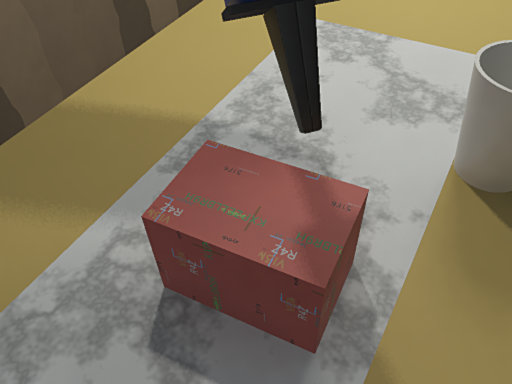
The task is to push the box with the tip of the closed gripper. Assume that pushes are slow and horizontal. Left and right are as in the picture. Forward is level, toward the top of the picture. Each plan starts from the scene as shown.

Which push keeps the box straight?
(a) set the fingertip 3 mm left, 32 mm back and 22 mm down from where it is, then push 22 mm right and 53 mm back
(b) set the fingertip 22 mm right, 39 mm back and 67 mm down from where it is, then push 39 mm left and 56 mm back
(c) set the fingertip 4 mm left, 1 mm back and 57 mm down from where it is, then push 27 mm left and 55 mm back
(c)

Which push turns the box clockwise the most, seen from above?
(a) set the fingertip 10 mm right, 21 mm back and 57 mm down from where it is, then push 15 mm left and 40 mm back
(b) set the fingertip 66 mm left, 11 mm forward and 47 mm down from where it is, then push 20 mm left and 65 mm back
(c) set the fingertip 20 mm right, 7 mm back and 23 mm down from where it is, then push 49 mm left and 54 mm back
(a)

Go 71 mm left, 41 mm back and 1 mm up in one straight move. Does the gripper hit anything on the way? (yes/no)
yes
